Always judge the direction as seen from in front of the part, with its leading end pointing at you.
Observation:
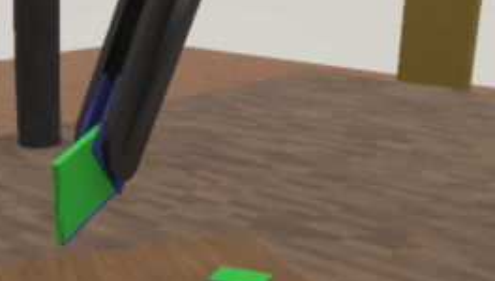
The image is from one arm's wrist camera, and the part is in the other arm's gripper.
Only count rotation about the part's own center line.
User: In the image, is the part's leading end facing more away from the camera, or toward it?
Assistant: Toward
